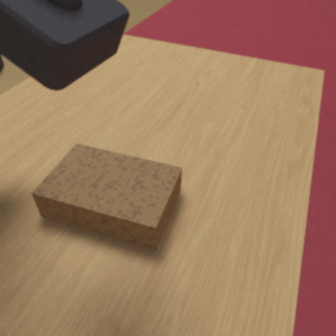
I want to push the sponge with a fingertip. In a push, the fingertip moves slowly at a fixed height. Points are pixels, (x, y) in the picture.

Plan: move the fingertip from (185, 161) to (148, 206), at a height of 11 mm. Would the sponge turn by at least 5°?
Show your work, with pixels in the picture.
In the picture, it goes mostly down.
The center of mass is at (112, 191).
The push's line passes right of the center of mass.
Pushing down, right of the center of mass, turns it clockwise.
Answer: Yes.
